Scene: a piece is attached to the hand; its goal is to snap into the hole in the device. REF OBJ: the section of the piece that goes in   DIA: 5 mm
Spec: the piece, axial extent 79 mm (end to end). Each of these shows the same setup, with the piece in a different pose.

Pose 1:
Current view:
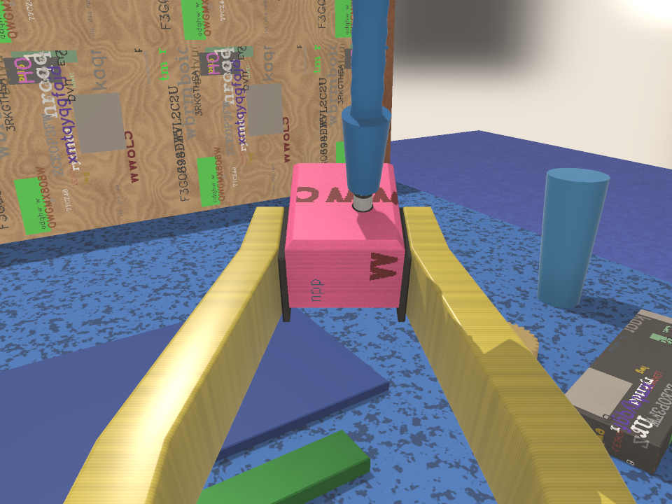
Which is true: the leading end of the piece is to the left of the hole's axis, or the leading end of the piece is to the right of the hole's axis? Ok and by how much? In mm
0 mm

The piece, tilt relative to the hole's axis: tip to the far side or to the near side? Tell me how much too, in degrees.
0°

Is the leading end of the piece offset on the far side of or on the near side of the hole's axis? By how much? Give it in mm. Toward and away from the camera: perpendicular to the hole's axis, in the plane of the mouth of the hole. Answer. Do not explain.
0 mm

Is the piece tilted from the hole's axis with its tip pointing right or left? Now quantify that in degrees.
0°
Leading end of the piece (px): (362,205)
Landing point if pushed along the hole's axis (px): (362,205)

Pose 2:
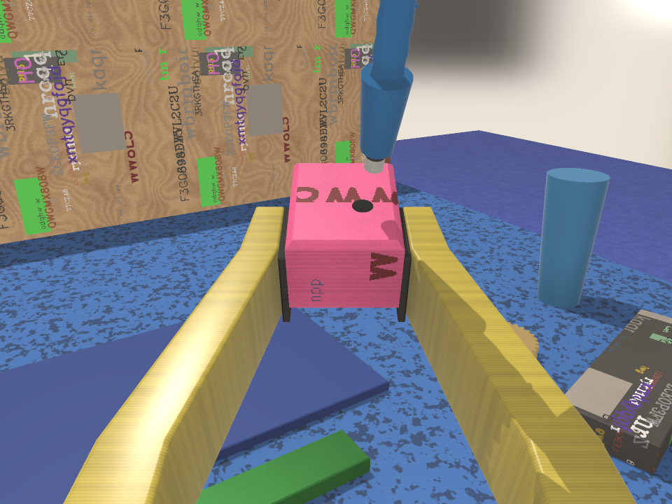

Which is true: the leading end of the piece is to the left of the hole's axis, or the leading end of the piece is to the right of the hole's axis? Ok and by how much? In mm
Right, 2 mm

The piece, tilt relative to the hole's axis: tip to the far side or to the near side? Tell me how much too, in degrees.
Far side, 8°

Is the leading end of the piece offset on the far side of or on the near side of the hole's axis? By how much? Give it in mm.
Far side, 2 mm

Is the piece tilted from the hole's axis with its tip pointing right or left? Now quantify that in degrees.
Left, 4°
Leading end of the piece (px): (373,167)
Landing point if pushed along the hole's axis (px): (371,201)

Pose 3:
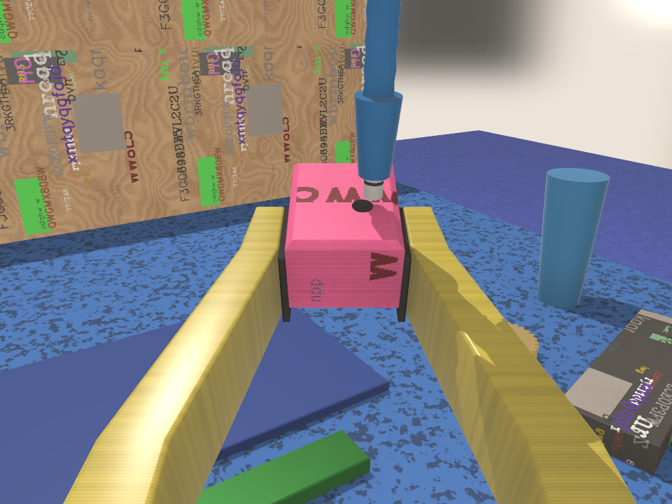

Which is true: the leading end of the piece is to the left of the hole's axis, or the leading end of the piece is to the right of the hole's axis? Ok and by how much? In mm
Right, 3 mm

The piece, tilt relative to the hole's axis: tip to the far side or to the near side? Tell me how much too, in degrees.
Near side, 11°

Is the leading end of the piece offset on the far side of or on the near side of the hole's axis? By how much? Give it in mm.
Far side, 1 mm

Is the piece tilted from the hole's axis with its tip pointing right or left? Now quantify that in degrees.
0°
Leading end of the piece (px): (373,196)
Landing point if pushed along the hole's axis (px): (372,204)

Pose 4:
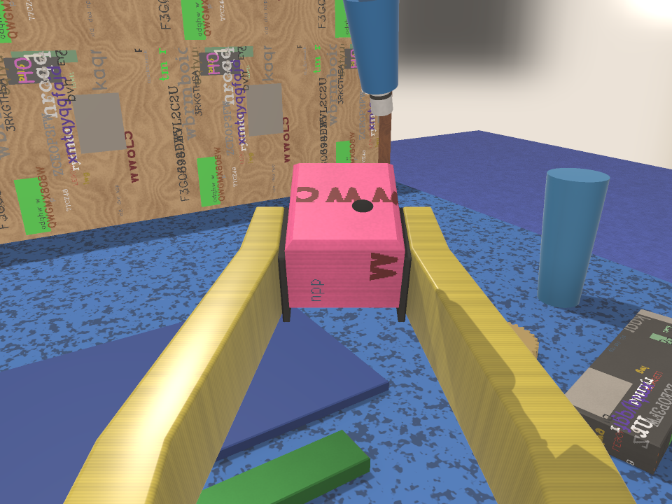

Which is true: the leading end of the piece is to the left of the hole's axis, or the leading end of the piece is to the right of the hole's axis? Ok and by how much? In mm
Right, 4 mm

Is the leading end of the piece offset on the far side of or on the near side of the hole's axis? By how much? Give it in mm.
Far side, 1 mm

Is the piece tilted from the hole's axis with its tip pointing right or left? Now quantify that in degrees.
Right, 8°
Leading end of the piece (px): (382,111)
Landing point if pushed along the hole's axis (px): (376,205)

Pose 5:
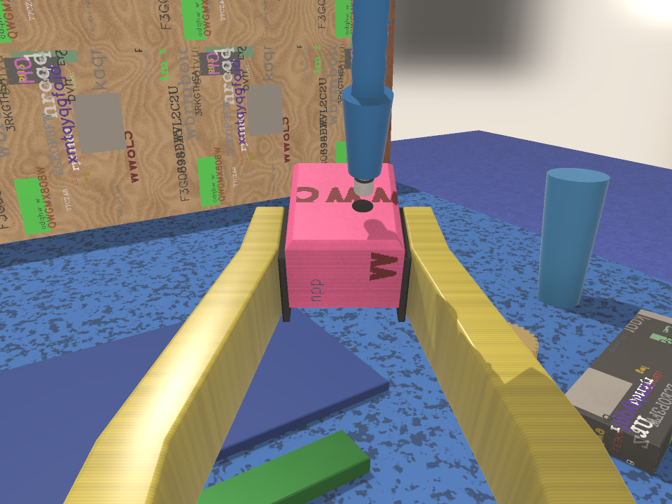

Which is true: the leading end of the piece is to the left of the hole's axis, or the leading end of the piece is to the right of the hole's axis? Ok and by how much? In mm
0 mm

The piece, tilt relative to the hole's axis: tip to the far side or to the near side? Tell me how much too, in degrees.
0°

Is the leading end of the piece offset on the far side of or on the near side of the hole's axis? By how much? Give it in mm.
Near side, 2 mm

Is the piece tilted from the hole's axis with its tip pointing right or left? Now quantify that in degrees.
0°
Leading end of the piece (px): (363,191)
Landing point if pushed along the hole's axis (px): (362,210)
